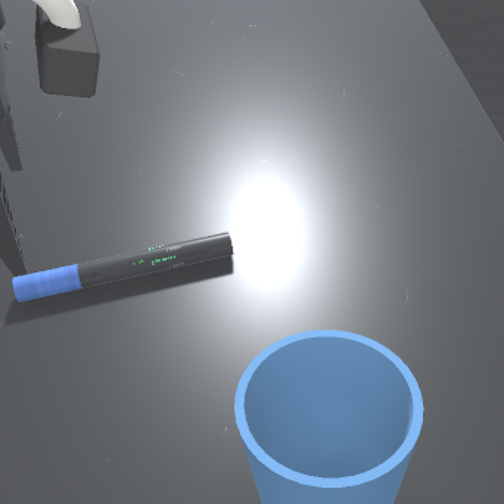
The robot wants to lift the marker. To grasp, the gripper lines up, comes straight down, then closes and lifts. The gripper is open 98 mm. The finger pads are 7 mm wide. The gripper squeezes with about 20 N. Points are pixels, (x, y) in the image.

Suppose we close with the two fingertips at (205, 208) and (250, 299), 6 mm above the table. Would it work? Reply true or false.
true
